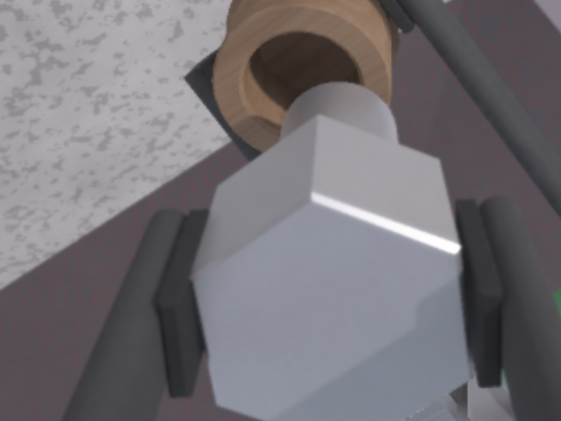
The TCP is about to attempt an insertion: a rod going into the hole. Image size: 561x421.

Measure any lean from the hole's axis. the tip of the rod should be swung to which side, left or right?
right

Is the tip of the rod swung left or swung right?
It's swung left.

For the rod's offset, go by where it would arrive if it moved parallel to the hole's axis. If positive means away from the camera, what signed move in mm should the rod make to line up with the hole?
-3 mm

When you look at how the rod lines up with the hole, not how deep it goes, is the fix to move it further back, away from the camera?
No

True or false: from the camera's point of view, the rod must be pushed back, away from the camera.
False

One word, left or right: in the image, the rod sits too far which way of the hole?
right

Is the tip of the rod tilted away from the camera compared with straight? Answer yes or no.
yes

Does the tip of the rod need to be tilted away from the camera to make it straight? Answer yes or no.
no
